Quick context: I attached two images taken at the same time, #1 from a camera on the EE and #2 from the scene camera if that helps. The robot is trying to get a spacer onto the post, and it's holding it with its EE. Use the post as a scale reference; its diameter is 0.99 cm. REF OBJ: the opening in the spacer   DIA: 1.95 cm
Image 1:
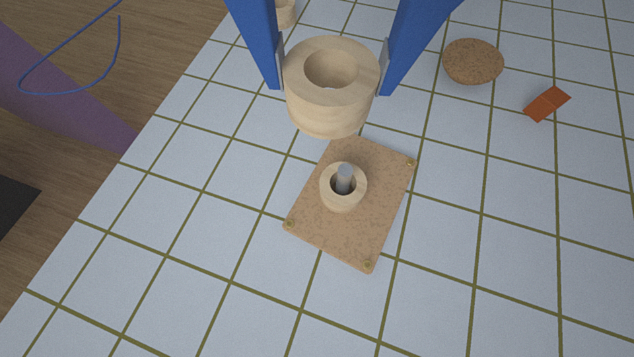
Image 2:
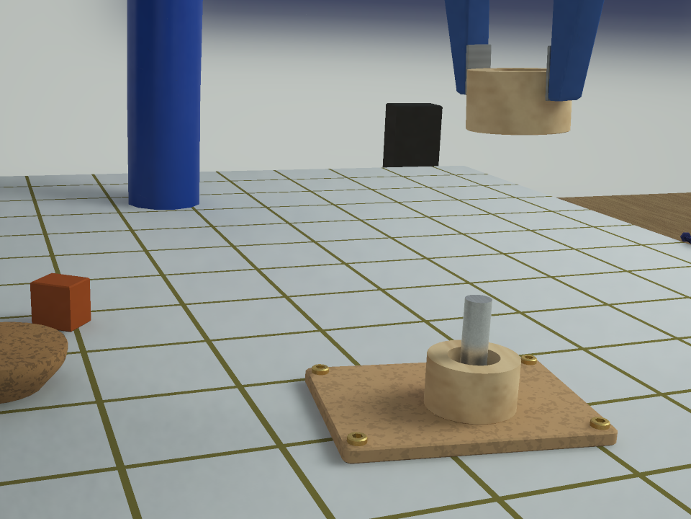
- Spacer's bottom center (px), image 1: (328,105)
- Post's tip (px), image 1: (345,170)
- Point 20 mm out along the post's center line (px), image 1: (347,155)
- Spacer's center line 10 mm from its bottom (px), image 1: (329,87)
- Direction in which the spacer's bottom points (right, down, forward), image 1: [-0.02, 0.42, 0.91]
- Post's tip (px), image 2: (478,298)
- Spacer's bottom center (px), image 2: (517,129)
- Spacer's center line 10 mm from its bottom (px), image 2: (518,99)
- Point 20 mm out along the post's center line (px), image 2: (483,244)
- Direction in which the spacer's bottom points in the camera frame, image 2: [0.00, 0.97, 0.24]
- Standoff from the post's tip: 62.3 mm
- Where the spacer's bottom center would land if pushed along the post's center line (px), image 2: (501,307)
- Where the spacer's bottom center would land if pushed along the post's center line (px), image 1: (327,168)
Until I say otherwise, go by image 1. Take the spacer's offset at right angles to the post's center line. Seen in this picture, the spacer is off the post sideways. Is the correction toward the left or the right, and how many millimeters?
Toward the right, 11.8 mm
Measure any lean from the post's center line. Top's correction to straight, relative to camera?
2° toward the camera.
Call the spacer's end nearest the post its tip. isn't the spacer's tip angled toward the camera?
yes
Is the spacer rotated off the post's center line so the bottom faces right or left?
Left
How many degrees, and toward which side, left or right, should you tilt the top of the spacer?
3 degrees, left
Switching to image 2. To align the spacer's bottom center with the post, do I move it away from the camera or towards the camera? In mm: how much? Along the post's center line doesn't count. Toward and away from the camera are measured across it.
Away, 8.3 mm
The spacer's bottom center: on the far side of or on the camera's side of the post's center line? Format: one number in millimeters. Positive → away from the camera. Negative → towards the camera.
-8.3
